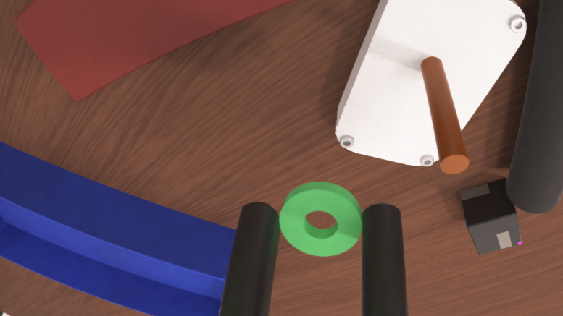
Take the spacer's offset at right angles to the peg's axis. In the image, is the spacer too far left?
Yes
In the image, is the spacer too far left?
Yes
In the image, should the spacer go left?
No
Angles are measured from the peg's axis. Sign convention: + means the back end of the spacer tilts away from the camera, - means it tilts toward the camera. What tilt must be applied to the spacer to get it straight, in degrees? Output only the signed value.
+21
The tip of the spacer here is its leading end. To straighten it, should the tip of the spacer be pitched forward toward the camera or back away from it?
The tip should be pitched forward toward the camera.
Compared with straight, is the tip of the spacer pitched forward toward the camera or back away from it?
The tip is pitched back away from the camera.
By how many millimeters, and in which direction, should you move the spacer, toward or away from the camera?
11 mm toward the camera
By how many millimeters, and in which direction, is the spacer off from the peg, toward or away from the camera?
11 mm away from the camera
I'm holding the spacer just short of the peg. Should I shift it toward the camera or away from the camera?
I should shift it toward the camera.
